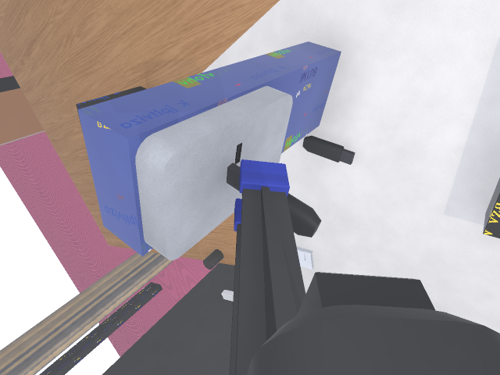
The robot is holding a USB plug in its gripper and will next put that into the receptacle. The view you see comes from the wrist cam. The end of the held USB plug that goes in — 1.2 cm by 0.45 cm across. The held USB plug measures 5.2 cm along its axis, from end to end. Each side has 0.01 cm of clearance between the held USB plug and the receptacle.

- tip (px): (229, 172)
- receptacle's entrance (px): (238, 153)
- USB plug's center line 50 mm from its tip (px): (312, 226)
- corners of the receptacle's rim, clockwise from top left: (236, 145), (242, 142), (239, 161), (234, 165)
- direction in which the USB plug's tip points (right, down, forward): [-0.79, -0.52, 0.33]
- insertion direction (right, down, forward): [-0.81, -0.45, 0.39]
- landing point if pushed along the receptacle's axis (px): (226, 171)
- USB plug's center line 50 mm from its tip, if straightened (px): (315, 219)

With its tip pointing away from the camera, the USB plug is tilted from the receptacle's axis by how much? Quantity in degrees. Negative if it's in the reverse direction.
-3.4

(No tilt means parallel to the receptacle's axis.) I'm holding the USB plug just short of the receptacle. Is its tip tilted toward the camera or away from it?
Toward the camera.

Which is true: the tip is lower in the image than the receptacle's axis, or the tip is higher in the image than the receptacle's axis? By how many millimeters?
lower, 10.8 mm

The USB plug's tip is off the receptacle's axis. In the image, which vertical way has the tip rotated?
Up

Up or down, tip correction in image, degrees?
Down 4.0°

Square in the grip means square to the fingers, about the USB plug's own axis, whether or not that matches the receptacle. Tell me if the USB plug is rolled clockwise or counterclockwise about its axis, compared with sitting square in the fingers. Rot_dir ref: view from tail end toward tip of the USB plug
counterclockwise

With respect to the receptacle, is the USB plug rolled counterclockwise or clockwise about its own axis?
counterclockwise

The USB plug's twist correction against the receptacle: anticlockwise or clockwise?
The twist correction is clockwise.

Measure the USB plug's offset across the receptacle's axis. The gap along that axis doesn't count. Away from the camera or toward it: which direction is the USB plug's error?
Toward the camera.

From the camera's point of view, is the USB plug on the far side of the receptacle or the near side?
The near side
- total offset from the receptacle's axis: 11.2 mm
